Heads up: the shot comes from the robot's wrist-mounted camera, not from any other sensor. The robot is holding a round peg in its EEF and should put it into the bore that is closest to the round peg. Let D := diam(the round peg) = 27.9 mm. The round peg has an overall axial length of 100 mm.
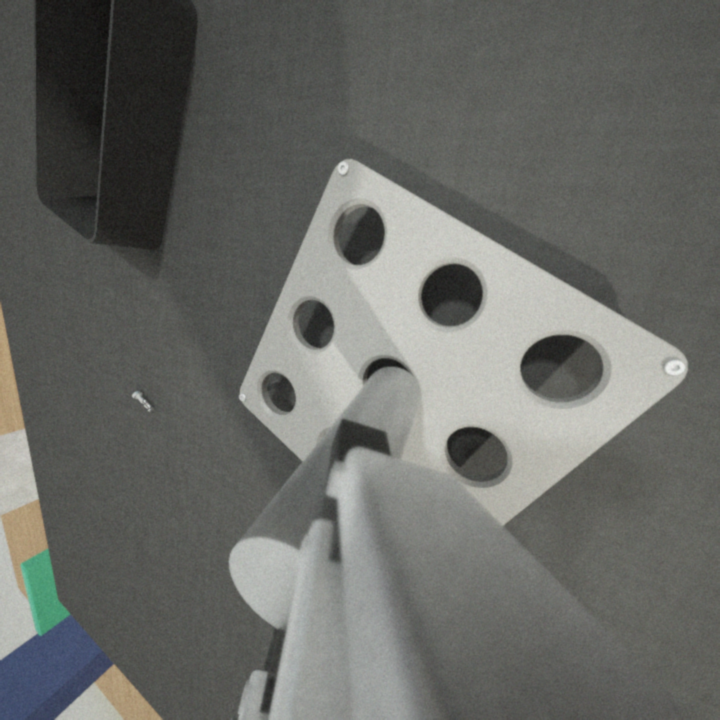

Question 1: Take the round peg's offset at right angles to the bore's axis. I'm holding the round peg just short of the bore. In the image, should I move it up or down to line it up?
up

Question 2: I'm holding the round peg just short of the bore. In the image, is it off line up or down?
down

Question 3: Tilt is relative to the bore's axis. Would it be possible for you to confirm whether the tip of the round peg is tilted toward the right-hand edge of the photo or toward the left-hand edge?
It is tilted toward the left-hand edge.

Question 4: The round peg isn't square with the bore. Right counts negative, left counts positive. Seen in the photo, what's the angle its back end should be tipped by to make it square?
7°

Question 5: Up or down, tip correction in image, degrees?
Down 6°

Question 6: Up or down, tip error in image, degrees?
Up 6°

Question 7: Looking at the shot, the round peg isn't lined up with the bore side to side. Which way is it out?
Right
